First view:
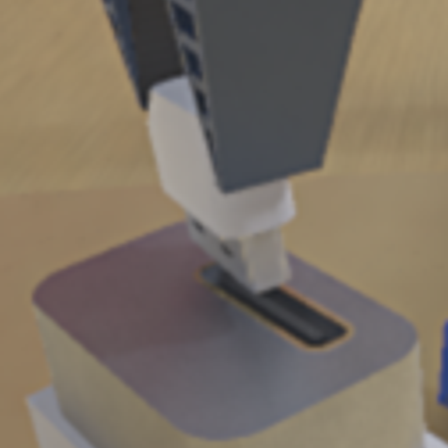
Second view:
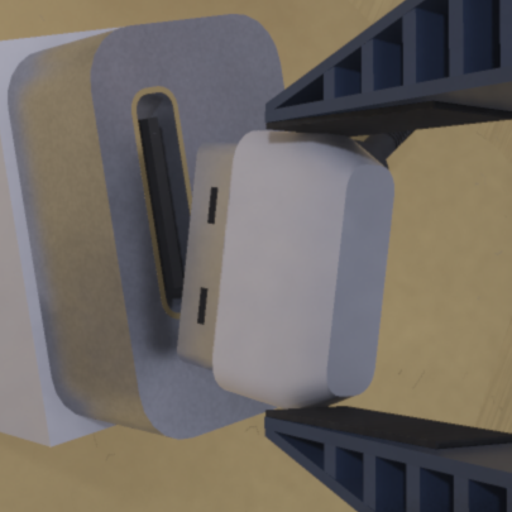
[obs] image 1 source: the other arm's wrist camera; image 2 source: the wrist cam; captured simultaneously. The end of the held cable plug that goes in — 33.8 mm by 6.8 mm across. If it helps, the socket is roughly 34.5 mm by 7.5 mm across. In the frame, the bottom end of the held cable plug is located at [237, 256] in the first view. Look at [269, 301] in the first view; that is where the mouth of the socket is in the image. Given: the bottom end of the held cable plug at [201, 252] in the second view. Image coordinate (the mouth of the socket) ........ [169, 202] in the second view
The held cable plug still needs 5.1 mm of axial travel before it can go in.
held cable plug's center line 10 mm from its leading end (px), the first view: [224, 197]
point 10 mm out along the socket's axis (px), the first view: [262, 243]
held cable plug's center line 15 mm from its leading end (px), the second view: [283, 267]
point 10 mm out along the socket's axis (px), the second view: [217, 200]
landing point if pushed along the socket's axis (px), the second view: [178, 252]
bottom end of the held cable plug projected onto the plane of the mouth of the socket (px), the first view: [241, 284]
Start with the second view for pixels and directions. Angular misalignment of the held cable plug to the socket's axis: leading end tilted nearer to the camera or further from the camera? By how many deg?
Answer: 2 degrees nearer
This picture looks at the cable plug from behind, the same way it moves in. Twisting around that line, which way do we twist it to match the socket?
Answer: Counterclockwise.
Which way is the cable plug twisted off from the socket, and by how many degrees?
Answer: Clockwise, 12°
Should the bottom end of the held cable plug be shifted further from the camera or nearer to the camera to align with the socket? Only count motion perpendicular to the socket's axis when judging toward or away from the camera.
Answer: nearer
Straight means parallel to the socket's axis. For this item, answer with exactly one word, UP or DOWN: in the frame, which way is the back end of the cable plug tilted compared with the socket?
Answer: DOWN
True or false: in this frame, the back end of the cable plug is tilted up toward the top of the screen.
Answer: False
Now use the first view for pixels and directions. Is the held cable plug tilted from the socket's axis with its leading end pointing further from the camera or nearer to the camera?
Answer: nearer
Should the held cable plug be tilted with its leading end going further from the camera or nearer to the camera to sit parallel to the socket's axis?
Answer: further
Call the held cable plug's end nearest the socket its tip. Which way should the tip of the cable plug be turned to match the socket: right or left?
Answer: Left
